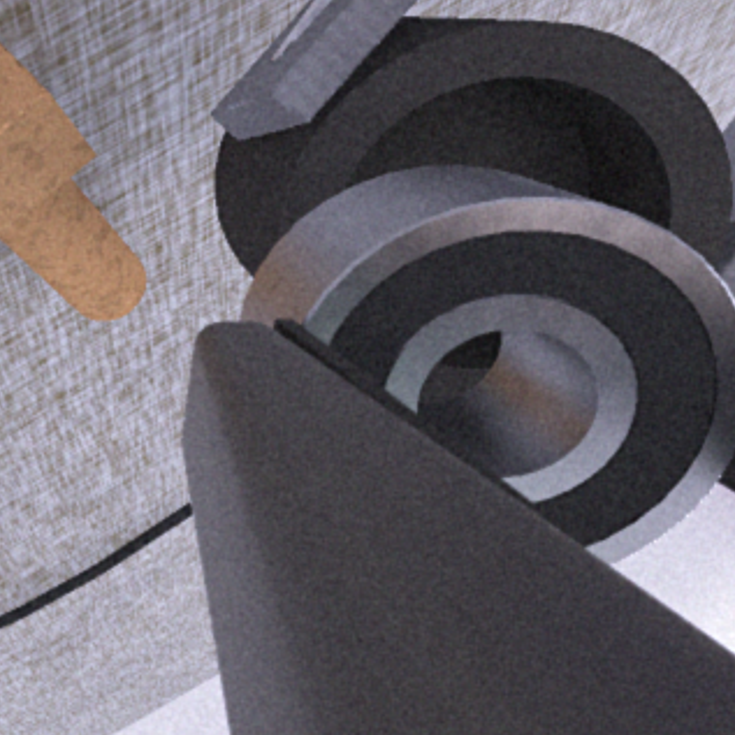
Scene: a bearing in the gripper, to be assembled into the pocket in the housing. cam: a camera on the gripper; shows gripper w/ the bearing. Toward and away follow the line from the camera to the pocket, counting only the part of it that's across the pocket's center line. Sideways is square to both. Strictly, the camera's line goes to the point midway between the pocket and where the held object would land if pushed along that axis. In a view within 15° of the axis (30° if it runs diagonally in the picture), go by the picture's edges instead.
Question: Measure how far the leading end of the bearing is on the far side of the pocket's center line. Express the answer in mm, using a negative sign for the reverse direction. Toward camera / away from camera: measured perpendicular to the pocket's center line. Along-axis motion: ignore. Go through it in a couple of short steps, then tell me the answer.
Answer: Leading end at (426, 341), pocket at (496, 228)
Gap along the axis ≈ 25.5 mm
Pushed straight in, it lands at (342, 274)
Its miss has a component of 90.4 px nearer to the camera
Scale that way ≈ 8.01 px/mm
Offset = 90.4 / 8.01 = 11.3 mm
Answer: -11.3
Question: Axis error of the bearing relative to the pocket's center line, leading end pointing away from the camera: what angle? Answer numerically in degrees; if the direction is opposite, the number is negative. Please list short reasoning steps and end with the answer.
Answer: Leading end at (426, 341)
10 mm back along its center line: (471, 376)
If it were straight, that would be at (471, 376)
The difference has a component of 0.3 px nearer to the camera
At about 10.84 px/mm, that's 0.3 / 10.84 = 0.0 mm
Its back end leans asin(0.0 / 10) = 0° that way
Answer: 0
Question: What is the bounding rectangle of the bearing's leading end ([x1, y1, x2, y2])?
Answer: [236, 165, 631, 501]
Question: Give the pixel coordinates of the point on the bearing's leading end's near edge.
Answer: (272, 249)
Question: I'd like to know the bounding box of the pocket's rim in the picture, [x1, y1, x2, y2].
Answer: [334, 77, 670, 368]
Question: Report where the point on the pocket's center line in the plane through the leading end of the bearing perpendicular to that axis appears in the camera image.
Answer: (624, 286)
